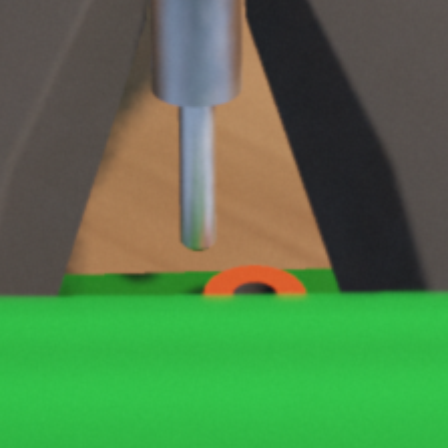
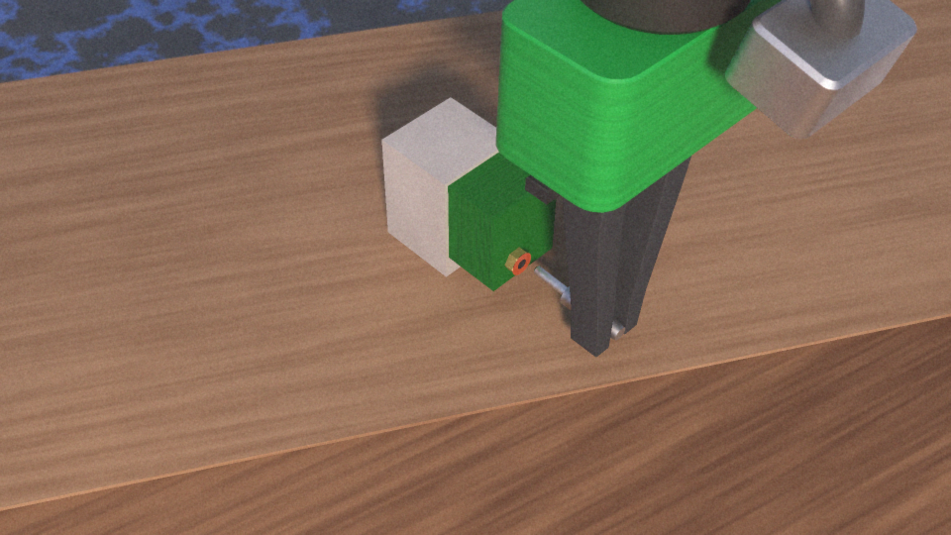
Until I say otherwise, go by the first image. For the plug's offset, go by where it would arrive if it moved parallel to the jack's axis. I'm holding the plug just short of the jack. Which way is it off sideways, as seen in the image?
Left.
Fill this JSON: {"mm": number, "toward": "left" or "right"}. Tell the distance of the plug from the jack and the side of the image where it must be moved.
{"mm": 6.1, "toward": "right"}
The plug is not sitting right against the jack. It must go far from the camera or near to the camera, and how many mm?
Near to the camera, by 4.9 mm.
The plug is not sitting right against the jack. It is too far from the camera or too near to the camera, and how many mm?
Too far from the camera, by 4.9 mm.
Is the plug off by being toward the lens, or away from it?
Away from the lens, 4.9 mm.
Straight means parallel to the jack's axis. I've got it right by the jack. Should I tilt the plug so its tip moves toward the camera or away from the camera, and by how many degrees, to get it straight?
Tip away from the camera, 3°
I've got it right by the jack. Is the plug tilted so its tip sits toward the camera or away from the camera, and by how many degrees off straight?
Tip toward the camera, 3°
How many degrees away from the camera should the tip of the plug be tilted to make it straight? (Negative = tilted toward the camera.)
3°
